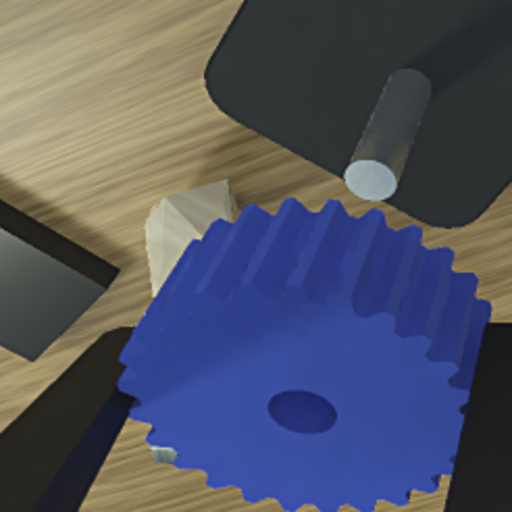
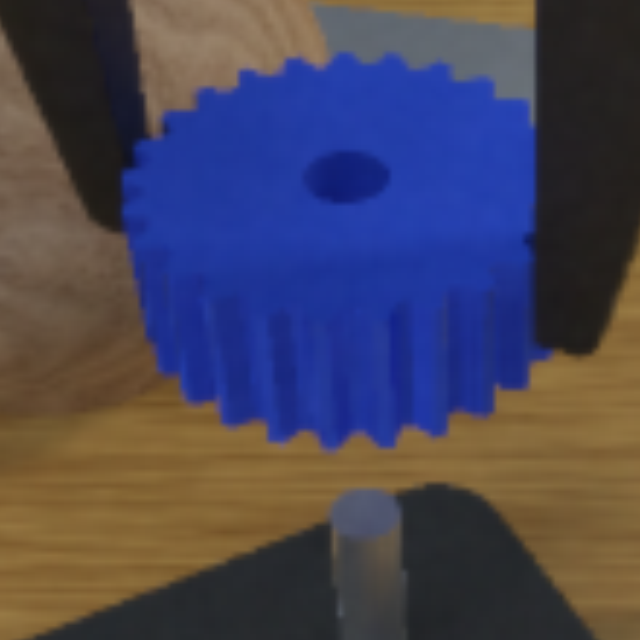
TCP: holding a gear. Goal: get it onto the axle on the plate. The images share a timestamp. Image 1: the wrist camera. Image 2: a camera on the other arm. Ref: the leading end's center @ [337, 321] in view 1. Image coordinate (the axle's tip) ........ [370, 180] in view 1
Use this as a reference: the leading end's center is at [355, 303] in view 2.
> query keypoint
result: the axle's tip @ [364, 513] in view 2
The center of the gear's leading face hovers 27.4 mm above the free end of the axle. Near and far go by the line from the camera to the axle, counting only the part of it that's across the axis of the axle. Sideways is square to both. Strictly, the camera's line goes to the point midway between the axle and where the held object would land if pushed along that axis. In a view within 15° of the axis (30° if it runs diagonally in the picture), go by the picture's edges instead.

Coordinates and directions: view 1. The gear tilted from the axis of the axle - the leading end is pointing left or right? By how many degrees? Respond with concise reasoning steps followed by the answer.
Leading end at [337, 321]
10 mm back along its center line: [316, 376]
If it were straight, that would be at [316, 376]
The difference has a component of 0.0 px left
At about 7.84 px/mm, that's 0.0 / 7.84 = 0.0 mm
Its rear end leans asin(0.0 / 10) = 0° that way
Final answer: 0°

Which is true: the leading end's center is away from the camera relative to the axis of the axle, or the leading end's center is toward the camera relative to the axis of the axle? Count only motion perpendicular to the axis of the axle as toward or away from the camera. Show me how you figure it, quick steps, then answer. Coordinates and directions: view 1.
View 1: leading end at [337, 321], axle at [370, 180]
View 2: leading end at [355, 303], axle at [364, 513]
Let g be the gap along the axis, d the offset away from view 1's camera, and s the offset to the right in view 1
s ≈ 3.3 mm
In view 1 it looks 20.0 mm out along the axis: 0.64 g + 0.76 d - 0.01 s = 20.0
In view 2 it looks 0.6 mm across the axis (right is positive): 0.81 d - 0.59 s = 0.6
Solving: g = 27.6 mm, d = 3.1 mm
Final answer: away

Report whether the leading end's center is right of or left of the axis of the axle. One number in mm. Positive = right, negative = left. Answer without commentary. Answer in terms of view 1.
3.3
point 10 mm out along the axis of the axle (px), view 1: [354, 219]
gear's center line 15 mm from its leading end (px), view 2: [346, 183]
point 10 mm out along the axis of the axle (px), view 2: [360, 451]
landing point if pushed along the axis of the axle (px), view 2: [367, 485]
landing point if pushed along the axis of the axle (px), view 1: [384, 200]
